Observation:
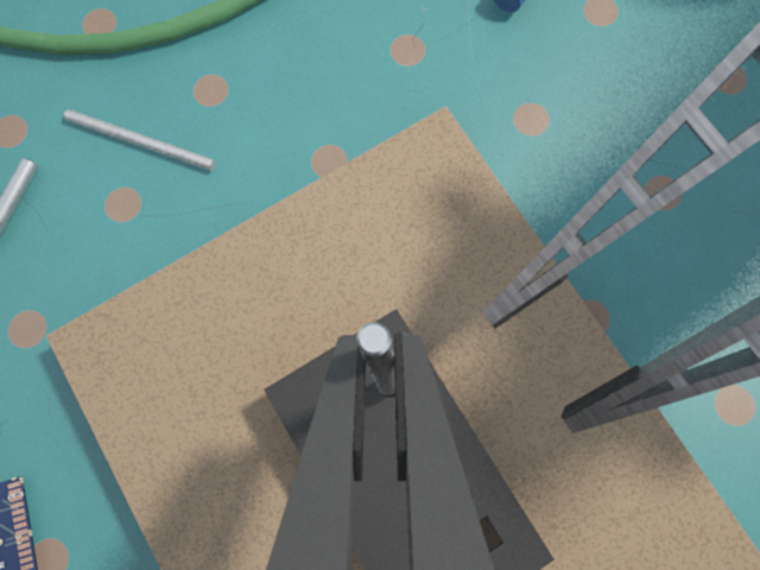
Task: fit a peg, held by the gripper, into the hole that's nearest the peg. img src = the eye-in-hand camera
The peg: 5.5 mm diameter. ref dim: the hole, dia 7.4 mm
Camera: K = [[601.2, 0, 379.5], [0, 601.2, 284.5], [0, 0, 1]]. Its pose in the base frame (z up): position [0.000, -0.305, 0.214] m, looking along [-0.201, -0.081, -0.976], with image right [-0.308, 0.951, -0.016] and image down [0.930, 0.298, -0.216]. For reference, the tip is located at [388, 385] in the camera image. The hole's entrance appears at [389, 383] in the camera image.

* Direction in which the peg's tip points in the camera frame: [0.05, 0.28, 0.96]
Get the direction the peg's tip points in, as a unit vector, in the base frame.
[0.05, 0.05, -1.00]
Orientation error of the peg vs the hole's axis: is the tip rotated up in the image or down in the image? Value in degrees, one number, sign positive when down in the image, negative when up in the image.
4
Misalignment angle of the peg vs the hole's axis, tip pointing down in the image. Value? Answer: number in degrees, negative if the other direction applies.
4
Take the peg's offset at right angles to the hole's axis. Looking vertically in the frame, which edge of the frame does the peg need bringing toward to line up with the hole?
The top edge
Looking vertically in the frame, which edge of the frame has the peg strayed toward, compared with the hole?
The bottom edge
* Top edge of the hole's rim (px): [388, 369]
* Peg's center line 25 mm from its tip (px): [384, 372]
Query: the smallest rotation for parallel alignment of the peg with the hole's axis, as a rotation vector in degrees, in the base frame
[-3, 3, 0]
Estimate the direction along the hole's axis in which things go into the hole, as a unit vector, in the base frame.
[0.00, 0.00, -1.00]
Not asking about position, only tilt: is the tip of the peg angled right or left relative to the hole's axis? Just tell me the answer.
Right
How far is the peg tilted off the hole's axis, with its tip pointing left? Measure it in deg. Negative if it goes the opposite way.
-2
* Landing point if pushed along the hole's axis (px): [388, 386]
